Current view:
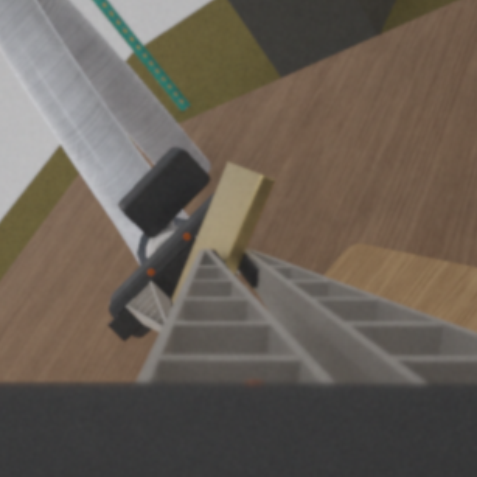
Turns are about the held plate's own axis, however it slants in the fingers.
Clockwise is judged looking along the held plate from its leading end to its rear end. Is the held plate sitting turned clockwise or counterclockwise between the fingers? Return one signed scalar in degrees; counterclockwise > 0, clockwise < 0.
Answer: +20
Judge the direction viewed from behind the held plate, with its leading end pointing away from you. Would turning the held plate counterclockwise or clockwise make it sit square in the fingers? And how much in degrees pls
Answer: counterclockwise, 20°
